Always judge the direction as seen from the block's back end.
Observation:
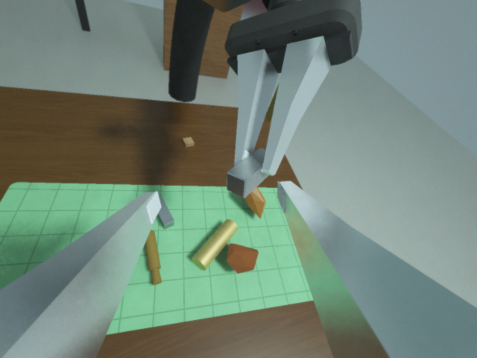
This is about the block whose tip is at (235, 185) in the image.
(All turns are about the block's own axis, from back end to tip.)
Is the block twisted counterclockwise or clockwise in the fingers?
Counterclockwise
